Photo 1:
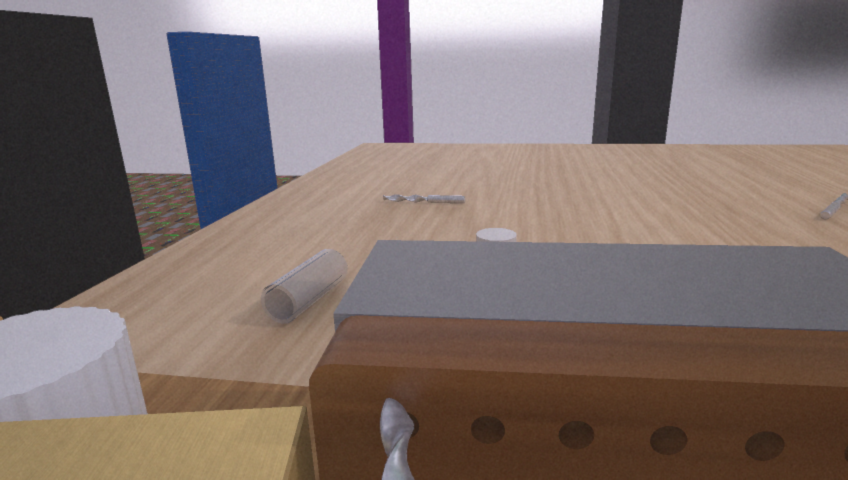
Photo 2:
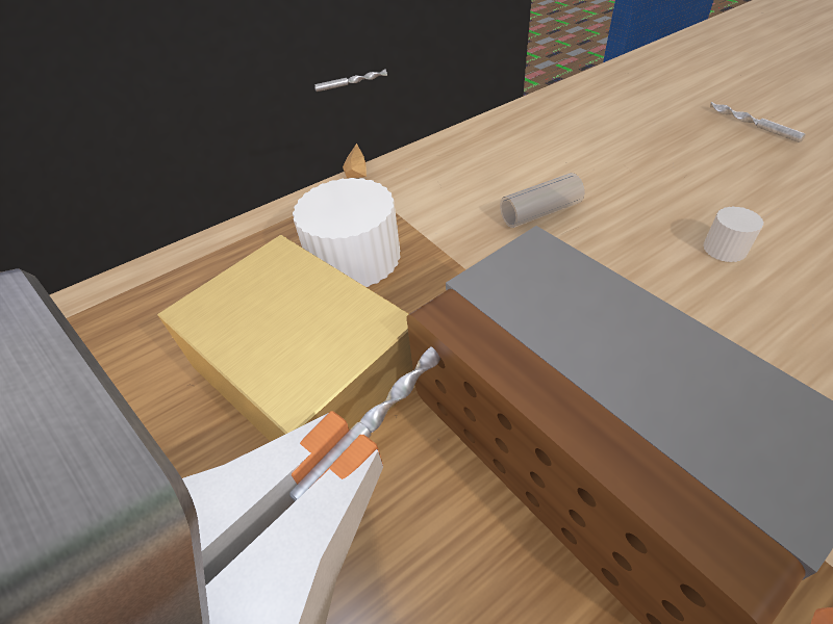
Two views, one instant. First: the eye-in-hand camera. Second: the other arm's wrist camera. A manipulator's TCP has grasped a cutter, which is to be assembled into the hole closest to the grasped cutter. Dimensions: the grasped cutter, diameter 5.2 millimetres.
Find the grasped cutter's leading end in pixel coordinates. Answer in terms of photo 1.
[396, 409]
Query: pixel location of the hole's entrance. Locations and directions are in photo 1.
[402, 425]
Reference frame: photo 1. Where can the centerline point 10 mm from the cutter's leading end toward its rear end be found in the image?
[398, 454]
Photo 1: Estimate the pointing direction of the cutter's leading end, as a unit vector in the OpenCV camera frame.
[-0.09, -0.35, 0.93]
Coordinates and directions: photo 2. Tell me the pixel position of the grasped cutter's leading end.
[435, 353]
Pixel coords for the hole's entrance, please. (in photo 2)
[439, 361]
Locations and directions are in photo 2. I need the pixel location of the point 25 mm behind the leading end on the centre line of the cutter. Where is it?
[379, 412]
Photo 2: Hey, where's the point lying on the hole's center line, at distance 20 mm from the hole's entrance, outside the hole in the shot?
[386, 398]
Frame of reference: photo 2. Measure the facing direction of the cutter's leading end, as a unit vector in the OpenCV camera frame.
[0.63, -0.61, 0.47]
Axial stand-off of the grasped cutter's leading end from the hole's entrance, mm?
1 mm
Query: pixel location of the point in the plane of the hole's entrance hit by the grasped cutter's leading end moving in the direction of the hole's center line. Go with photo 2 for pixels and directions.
[436, 352]
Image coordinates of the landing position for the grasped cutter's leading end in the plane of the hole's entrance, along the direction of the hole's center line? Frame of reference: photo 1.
[396, 407]
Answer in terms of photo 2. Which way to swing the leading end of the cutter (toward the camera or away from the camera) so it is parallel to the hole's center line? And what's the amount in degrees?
Toward, 5°
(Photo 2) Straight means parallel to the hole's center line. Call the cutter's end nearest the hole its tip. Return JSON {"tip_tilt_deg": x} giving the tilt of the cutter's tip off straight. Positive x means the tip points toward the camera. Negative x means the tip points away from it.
{"tip_tilt_deg": -5}
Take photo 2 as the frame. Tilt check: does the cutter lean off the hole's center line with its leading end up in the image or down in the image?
Up
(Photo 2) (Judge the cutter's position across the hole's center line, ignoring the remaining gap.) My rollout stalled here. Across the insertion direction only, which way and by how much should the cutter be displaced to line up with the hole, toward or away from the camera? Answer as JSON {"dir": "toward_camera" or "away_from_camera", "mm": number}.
{"dir": "away_from_camera", "mm": 3}
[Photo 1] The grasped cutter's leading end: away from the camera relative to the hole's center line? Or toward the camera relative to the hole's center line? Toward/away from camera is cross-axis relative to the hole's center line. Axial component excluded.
Toward
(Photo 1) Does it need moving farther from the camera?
Yes.
